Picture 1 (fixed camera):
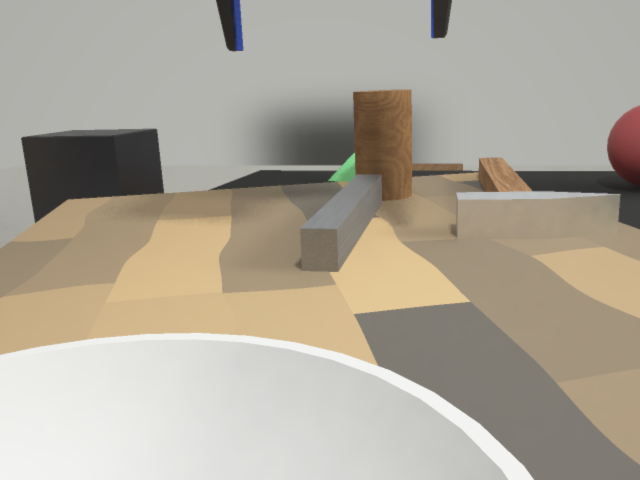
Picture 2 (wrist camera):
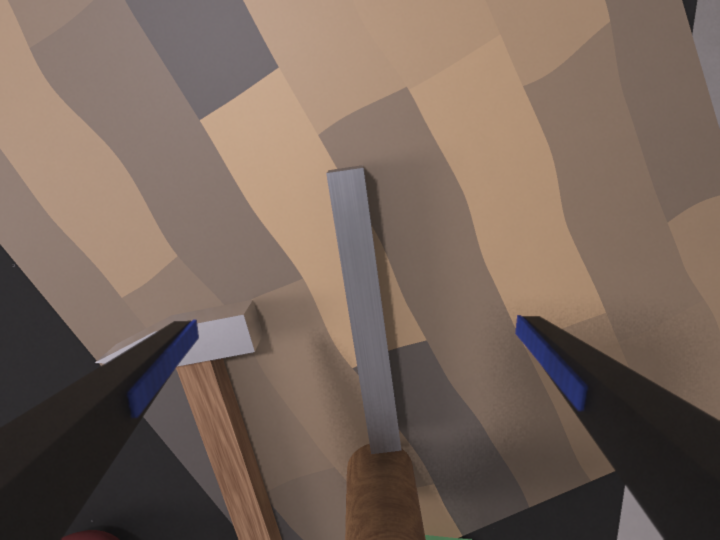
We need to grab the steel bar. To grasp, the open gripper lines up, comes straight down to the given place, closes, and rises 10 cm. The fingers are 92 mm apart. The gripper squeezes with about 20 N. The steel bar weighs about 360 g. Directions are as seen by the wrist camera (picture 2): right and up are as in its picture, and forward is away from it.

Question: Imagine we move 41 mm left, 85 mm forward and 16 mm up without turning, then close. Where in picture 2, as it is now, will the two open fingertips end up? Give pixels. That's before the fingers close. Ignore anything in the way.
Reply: (179, 272) and (368, 270)

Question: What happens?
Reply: A finger hits the steel bar on the way in.

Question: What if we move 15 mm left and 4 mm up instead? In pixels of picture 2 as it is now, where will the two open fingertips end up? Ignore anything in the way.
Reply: (145, 315) and (462, 311)

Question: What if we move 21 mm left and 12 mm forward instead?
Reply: (147, 323) and (437, 319)

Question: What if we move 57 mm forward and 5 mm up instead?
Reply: (249, 298) and (466, 295)
